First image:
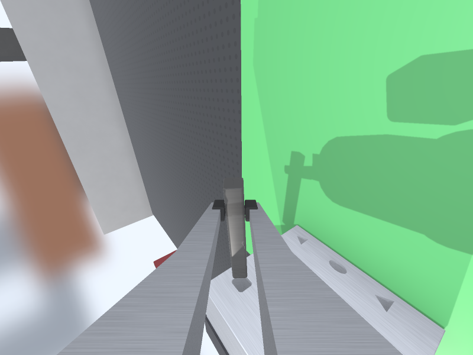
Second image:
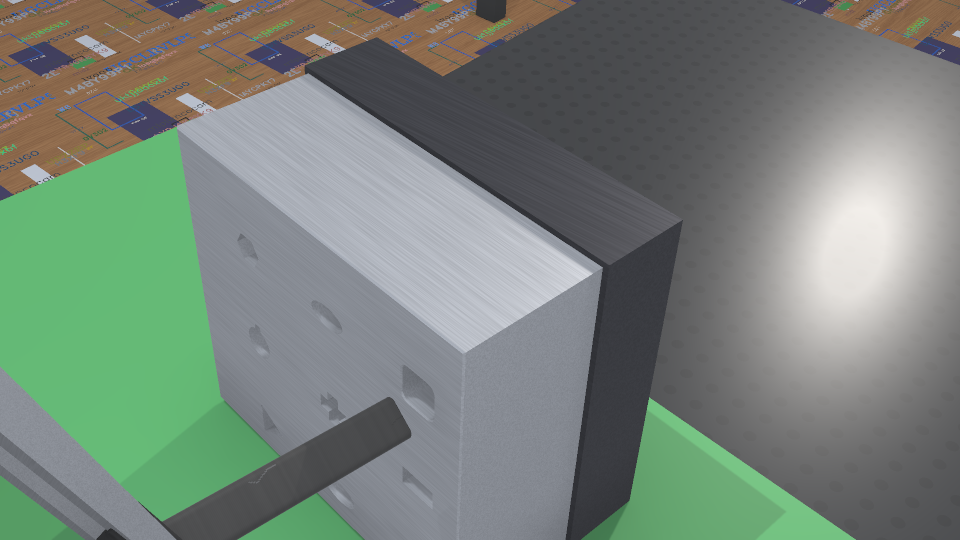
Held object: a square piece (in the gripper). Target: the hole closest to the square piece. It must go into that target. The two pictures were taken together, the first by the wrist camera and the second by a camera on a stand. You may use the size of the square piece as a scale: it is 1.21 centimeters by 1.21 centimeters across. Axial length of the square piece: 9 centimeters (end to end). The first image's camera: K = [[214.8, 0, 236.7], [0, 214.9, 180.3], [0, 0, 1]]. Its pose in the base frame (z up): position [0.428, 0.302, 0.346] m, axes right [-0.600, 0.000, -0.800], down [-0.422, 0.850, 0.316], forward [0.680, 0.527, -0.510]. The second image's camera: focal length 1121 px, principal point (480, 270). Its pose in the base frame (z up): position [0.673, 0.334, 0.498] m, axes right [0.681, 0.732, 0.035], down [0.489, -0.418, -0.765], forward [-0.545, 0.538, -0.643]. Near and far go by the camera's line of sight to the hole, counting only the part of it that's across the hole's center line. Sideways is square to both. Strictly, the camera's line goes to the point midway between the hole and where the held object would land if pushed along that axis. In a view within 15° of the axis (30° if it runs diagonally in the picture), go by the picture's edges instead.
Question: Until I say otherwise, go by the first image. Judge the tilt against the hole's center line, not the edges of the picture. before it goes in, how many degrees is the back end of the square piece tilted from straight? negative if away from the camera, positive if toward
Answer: +3°
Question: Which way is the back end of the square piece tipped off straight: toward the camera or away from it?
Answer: The back end is tipped toward the camera.
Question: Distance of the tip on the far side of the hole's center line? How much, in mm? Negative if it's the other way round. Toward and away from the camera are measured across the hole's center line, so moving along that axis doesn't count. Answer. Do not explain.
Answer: 3
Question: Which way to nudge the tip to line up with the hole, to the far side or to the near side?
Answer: near side
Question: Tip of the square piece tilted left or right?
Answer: Right
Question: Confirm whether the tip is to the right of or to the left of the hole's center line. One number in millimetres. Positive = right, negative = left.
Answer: -2
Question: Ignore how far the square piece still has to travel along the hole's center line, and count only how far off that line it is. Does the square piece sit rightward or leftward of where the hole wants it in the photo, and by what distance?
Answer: Leftward, 2 mm
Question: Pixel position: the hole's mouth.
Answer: (241, 282)
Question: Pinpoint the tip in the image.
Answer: (239, 271)
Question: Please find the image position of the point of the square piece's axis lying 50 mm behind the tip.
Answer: (236, 229)
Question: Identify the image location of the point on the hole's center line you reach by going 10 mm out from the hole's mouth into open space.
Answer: (241, 275)
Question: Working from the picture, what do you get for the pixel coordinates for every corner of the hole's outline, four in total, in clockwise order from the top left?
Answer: (230, 280), (243, 272), (252, 283), (240, 293)
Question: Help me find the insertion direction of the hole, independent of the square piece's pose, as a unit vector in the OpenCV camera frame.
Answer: [0.00, 0.85, 0.53]
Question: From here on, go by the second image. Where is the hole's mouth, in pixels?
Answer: (417, 393)
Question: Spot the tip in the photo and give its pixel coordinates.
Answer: (393, 420)
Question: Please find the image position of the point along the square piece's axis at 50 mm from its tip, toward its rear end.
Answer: (229, 513)
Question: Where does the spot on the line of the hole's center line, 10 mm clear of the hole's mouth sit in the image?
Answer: (388, 411)
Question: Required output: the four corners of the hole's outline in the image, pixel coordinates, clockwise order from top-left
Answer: (400, 362), (433, 389), (433, 424), (401, 397)
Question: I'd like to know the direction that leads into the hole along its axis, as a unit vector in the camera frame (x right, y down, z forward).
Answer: [0.73, -0.42, 0.54]
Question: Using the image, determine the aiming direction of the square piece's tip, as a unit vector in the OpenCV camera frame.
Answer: [0.73, -0.36, 0.58]
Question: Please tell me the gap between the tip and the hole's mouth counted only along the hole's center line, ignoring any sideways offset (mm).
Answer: 11 mm
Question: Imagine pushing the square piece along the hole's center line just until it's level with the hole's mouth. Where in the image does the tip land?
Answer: (424, 400)
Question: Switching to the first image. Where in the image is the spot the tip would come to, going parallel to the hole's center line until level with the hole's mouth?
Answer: (239, 279)
